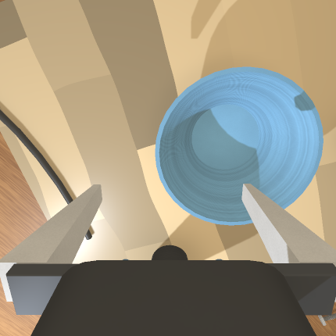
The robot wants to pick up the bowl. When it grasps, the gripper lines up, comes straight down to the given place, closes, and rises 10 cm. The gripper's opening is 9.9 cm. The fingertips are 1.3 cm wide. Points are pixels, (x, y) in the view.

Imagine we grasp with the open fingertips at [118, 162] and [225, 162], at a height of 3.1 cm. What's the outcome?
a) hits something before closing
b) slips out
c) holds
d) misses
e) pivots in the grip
e
